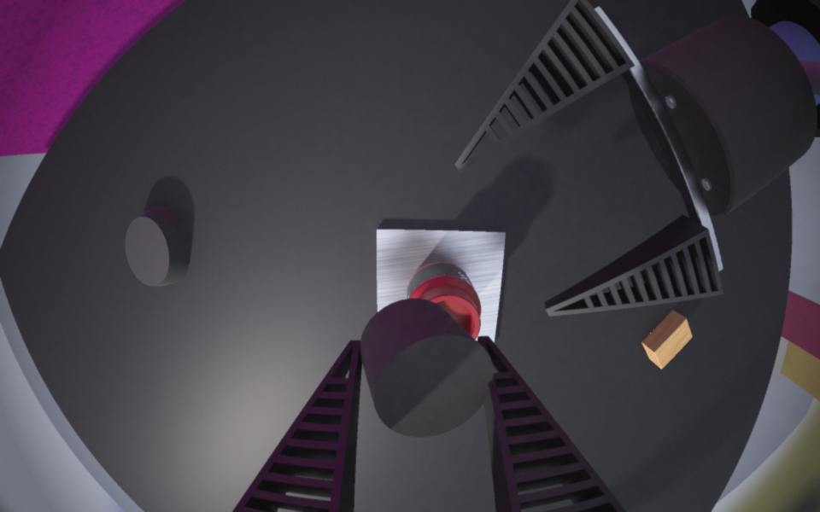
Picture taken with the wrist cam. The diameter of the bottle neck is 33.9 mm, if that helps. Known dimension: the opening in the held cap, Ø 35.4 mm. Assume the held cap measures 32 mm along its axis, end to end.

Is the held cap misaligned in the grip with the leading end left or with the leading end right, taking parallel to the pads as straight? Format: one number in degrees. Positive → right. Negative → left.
-16

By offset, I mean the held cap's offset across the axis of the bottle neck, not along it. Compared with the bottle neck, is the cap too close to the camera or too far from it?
Too close

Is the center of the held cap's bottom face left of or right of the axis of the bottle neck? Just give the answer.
Left

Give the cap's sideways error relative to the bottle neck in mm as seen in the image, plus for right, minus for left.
-17 mm

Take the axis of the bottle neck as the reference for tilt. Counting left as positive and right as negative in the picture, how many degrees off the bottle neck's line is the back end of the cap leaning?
-16°
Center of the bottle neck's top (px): [447, 326]
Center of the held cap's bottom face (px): [409, 344]
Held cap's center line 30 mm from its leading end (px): [435, 388]
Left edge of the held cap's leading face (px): [360, 355]
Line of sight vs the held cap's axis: 32°
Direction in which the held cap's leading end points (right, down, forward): [-0.28, -0.22, 0.93]
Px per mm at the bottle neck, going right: 2.0
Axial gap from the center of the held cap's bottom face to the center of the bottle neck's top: 32 mm
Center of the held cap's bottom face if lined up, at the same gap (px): [454, 361]
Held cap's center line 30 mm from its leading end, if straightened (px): [408, 392]
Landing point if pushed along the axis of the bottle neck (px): [410, 312]
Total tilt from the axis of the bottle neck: 16°
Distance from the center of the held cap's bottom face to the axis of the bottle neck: 20 mm
